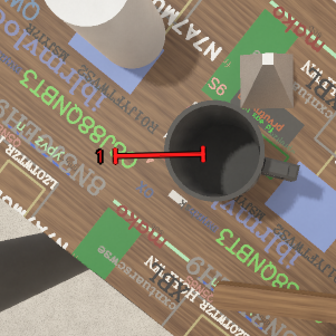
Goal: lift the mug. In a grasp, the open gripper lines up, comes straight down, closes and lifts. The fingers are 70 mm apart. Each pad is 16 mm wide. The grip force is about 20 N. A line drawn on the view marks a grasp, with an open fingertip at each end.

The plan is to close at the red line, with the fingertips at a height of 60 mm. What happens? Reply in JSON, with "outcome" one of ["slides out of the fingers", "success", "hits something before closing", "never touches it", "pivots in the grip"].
{"outcome": "success"}
